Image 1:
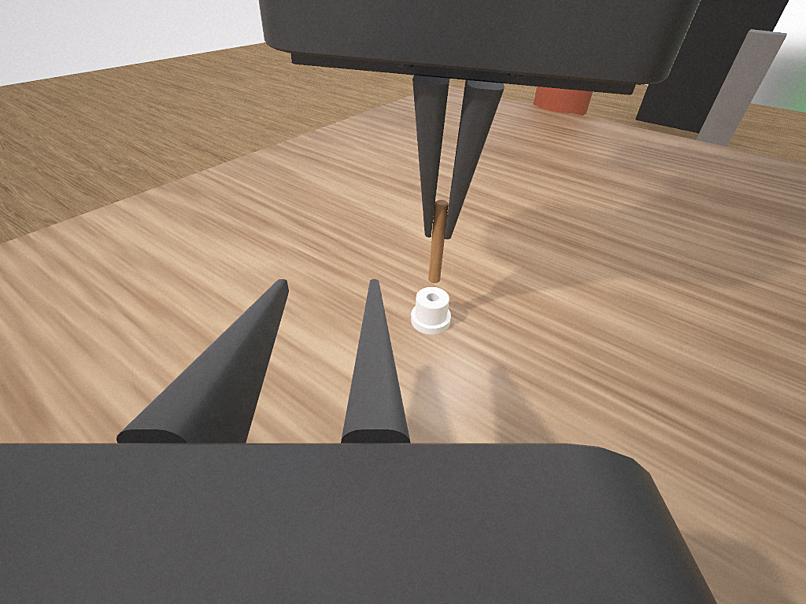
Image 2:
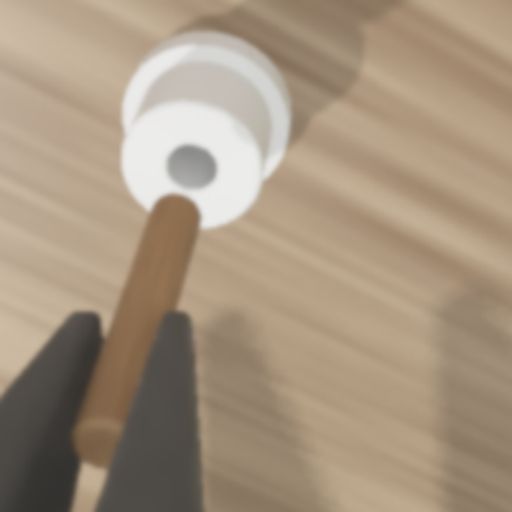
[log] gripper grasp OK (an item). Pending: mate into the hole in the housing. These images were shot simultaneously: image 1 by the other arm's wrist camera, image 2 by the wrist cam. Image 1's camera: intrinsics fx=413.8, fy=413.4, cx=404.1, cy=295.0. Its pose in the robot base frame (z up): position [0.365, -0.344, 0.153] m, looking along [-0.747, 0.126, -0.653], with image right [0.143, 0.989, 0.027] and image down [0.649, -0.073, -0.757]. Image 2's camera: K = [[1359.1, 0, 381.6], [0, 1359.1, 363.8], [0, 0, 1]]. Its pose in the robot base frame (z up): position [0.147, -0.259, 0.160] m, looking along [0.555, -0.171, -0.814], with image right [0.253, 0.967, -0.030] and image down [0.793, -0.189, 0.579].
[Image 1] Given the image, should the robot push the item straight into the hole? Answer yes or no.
Yes. It's lined up and straight, so guide it straight in.
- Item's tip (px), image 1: (434, 280)
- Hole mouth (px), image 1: (432, 297)
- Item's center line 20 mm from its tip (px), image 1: (437, 246)
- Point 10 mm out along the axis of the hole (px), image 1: (434, 281)
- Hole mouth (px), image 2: (191, 168)
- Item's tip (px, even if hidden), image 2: (177, 212)
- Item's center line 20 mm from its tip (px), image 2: (146, 309)
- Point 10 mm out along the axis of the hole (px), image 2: (179, 209)
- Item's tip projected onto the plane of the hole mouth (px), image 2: (191, 168)
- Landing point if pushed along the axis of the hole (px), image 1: (432, 297)
